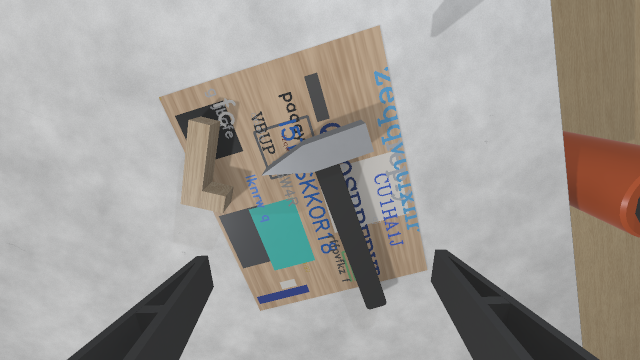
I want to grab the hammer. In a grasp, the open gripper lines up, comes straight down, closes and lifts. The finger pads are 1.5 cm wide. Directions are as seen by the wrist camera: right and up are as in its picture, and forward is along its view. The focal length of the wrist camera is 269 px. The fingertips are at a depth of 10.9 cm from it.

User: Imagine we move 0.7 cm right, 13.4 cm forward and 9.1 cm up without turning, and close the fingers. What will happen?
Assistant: It slips out as the fingers close.
